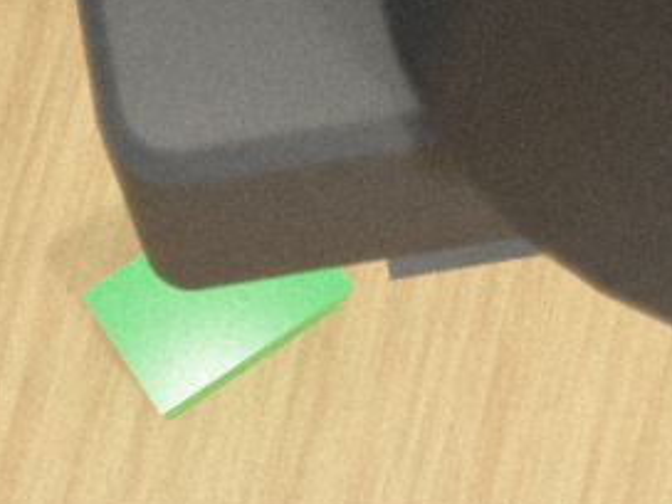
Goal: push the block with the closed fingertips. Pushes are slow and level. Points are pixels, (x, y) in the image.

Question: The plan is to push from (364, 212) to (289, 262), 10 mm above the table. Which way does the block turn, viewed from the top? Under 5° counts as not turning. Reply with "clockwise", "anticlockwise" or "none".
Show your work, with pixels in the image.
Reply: In the image, it goes mostly left.
The center of mass is at (217, 301). Projected to the push's height, it's at (218, 307).
The push's line passes through the center of mass.
Pushing left, through the center of mass, slides it with almost no turn.
Answer: none
